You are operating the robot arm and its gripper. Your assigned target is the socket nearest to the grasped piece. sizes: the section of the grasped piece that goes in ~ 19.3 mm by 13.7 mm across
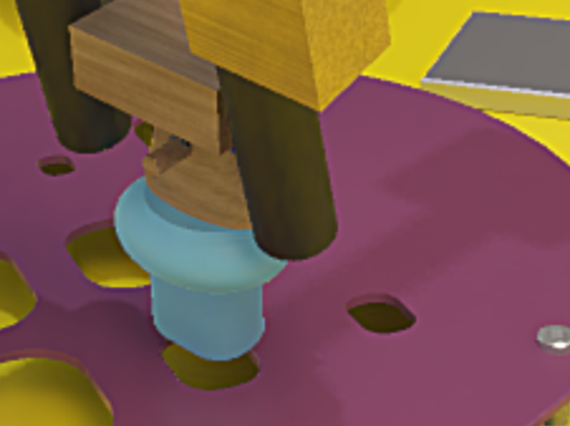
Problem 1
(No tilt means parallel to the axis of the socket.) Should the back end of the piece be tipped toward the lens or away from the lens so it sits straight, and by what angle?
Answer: Away from the lens, 8.4°

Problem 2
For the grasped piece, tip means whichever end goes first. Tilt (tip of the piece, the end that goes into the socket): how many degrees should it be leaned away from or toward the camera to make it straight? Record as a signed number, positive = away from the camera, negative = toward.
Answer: -8.4°

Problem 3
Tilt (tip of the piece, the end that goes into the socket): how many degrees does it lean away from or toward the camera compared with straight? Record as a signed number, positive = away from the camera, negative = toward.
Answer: 8.4°

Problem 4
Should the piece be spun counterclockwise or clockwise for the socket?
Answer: Clockwise

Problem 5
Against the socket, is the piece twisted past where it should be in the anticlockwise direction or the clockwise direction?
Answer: anticlockwise
